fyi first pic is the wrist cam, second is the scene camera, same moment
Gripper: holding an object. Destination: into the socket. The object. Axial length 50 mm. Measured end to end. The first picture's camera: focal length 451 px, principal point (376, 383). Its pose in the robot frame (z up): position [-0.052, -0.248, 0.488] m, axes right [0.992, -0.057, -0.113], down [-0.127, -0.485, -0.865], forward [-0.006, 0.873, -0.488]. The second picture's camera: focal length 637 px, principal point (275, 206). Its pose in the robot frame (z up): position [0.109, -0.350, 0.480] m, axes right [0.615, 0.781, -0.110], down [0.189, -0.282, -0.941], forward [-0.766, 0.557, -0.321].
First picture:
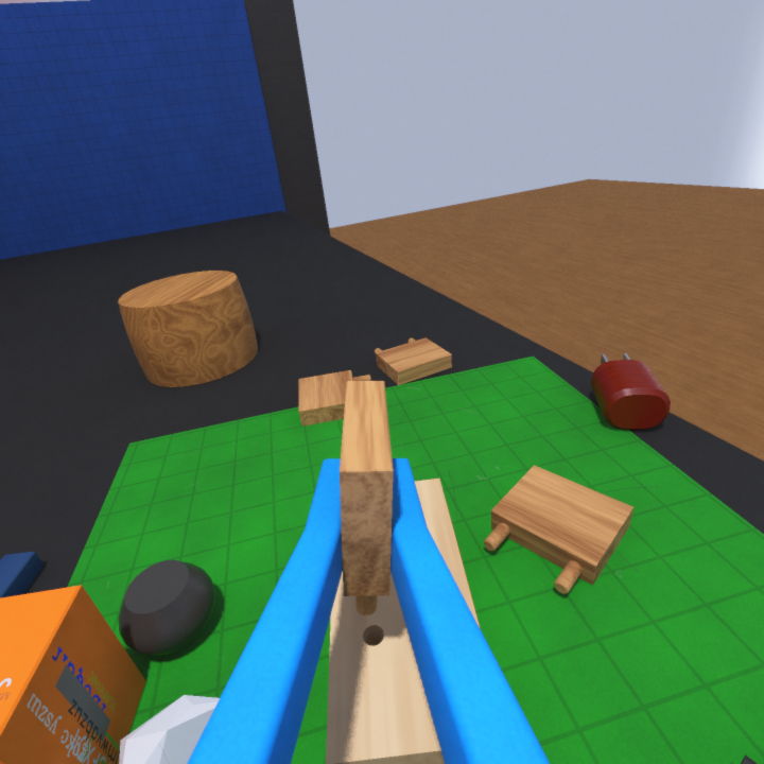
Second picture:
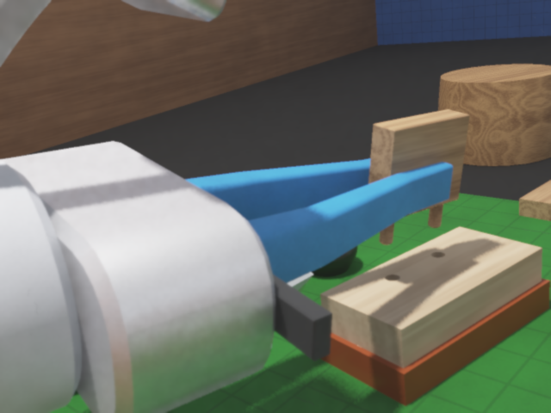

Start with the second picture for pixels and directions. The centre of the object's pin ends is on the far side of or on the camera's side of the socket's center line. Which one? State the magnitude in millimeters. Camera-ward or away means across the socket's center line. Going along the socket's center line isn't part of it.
Camera's side, 2 mm
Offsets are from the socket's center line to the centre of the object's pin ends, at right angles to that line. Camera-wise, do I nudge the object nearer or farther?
farther
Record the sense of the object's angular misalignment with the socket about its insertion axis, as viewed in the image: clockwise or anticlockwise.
clockwise
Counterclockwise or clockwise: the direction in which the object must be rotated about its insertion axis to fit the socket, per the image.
counterclockwise
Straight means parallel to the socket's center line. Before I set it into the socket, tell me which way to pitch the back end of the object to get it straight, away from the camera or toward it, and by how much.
Away from the camera by 2°
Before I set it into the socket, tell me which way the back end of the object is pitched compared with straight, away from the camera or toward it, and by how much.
Toward the camera by 2°
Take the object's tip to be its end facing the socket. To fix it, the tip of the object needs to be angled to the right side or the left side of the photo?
It needs to be angled to the right side.
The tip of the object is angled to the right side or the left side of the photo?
It is angled to the left side.
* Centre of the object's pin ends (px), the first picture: (366, 563)
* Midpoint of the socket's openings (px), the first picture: (371, 589)
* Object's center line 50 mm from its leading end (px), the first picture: (365, 418)
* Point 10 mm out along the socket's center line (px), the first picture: (367, 569)
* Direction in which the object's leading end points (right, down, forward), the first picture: [-0.01, 0.90, 0.43]
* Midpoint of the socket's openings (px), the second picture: (415, 265)
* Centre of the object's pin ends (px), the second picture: (410, 234)
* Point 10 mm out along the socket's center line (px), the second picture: (415, 244)
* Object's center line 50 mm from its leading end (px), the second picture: (423, 120)
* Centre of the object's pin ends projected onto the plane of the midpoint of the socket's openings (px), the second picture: (412, 268)
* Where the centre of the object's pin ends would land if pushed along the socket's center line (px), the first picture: (372, 597)
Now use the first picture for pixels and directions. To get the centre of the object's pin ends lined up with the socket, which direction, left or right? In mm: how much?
0 mm
